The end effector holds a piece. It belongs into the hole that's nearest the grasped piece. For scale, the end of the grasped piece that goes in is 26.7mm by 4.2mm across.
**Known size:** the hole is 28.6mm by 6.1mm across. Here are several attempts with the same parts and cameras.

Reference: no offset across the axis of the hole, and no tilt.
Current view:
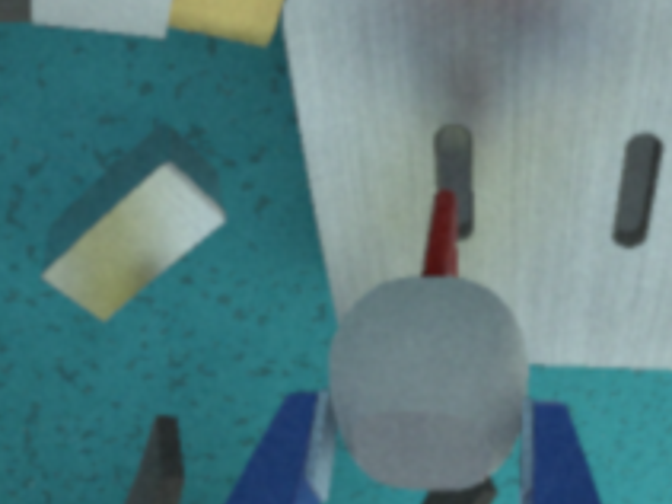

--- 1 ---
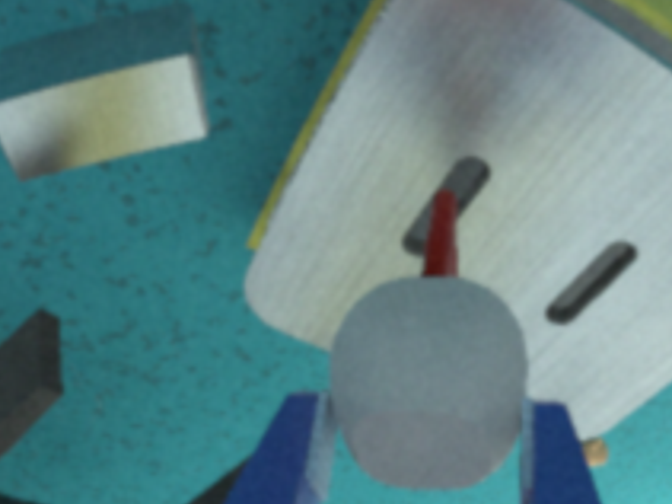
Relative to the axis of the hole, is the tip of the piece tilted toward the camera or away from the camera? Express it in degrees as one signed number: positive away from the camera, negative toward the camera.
0.0
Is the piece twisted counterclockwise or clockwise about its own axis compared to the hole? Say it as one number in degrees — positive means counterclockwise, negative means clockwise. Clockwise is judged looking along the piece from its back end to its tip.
+31.7
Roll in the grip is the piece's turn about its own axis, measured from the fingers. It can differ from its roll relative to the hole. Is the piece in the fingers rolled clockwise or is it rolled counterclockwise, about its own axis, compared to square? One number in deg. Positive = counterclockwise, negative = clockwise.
0.0
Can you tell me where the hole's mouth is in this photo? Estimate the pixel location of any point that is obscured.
(443, 209)

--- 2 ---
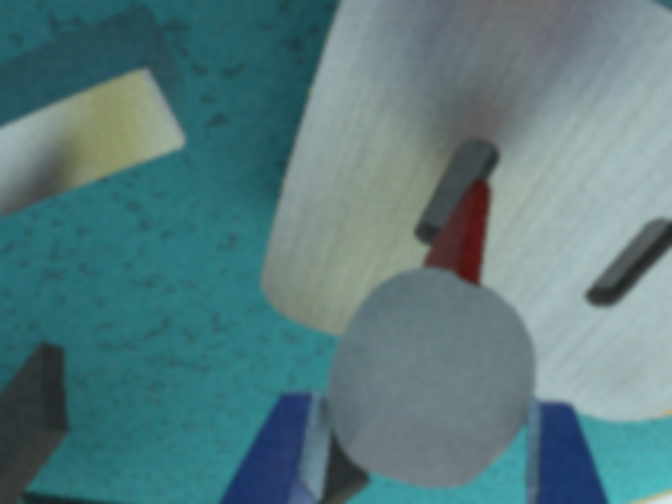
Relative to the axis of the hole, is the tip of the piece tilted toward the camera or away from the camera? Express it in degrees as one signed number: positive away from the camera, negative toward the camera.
0.0
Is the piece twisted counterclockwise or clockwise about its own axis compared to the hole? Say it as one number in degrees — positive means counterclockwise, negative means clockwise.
-1.9
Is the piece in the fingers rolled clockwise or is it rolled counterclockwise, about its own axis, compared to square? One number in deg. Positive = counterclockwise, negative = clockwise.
-25.3
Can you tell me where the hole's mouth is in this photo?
(454, 197)
